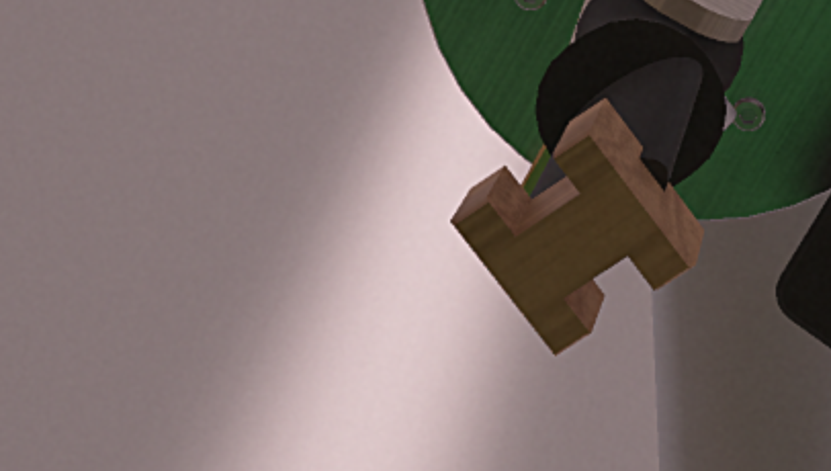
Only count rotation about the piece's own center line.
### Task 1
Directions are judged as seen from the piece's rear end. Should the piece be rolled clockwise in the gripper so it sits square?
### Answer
yes
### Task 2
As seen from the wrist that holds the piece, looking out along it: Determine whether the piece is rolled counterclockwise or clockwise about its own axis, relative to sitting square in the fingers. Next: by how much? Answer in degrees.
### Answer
counterclockwise, 25°
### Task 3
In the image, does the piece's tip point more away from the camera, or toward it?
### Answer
toward
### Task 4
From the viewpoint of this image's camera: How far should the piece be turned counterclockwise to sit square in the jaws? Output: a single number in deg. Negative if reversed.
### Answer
+25
